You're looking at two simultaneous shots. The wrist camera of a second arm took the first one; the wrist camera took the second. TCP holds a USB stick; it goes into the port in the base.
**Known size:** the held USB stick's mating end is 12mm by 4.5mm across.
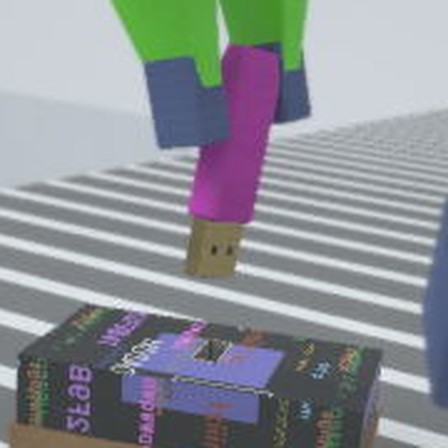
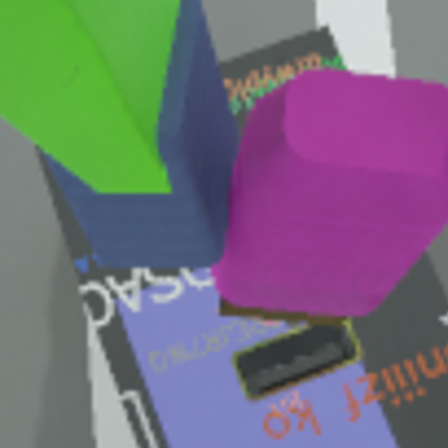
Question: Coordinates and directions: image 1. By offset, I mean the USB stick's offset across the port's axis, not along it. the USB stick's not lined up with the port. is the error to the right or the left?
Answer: to the left

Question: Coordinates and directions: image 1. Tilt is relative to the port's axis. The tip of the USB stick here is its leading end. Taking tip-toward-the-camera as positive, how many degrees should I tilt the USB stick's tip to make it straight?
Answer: -7.3 degrees

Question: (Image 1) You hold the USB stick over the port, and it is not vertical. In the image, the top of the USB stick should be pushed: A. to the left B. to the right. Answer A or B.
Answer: A

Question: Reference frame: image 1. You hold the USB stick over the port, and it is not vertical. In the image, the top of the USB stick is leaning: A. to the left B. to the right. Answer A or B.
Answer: B
